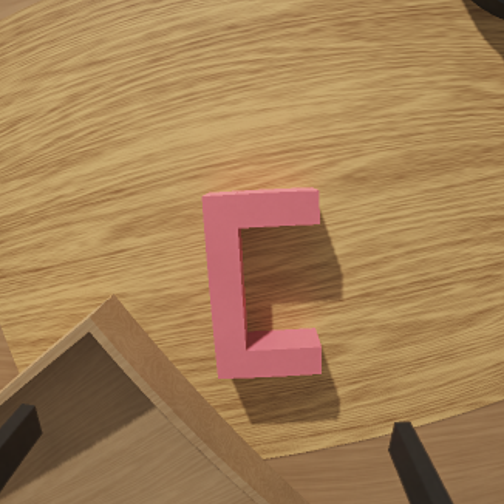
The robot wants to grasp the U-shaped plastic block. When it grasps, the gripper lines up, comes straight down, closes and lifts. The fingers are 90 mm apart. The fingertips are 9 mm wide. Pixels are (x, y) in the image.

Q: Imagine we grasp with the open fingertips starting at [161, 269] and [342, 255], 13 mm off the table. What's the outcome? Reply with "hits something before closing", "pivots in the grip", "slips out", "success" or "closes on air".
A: success
